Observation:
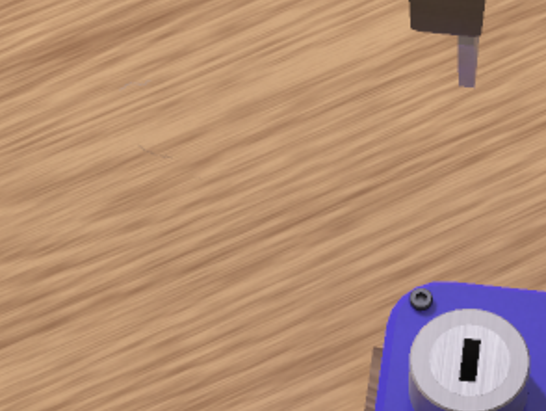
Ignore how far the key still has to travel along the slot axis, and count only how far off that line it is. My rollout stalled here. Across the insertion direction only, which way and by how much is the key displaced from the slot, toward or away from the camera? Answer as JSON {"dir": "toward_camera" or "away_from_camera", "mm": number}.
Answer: {"dir": "away_from_camera", "mm": 4}

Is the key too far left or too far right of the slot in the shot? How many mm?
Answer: Left, 3 mm

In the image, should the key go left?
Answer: No

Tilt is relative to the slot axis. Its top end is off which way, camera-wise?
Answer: Toward the camera.

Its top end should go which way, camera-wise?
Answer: Away from the camera.

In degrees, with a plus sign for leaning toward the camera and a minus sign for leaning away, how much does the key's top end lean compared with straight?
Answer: +5°
